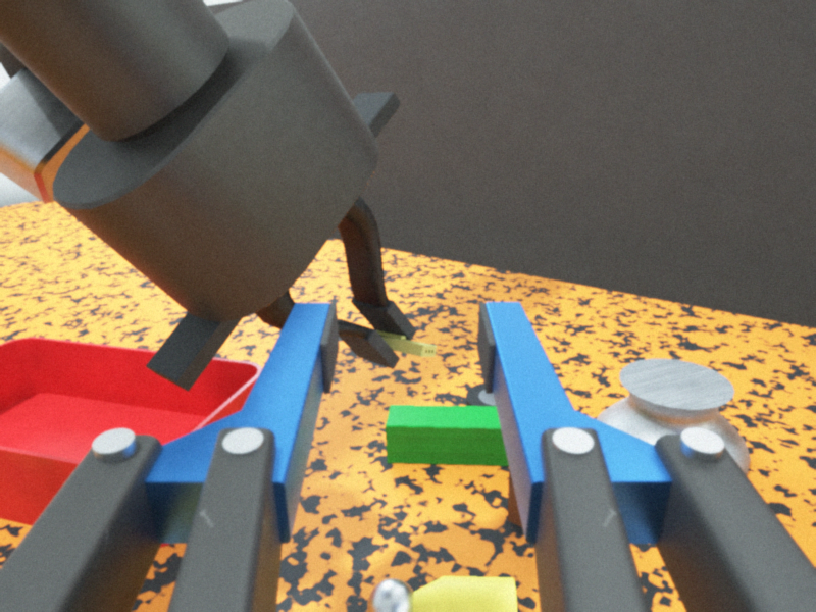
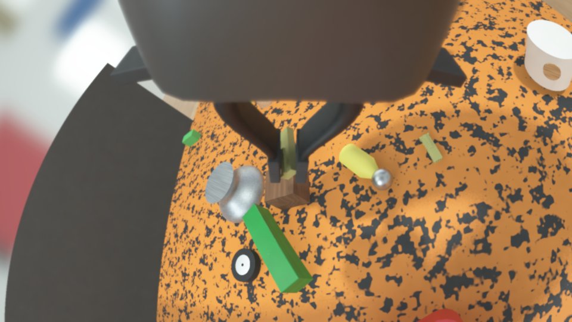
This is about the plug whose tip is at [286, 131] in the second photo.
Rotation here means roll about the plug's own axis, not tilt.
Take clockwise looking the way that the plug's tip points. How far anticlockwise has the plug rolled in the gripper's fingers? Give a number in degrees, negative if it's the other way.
-31
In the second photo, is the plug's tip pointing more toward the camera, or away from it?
Away
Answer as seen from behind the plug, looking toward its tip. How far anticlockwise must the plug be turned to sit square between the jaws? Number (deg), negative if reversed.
31
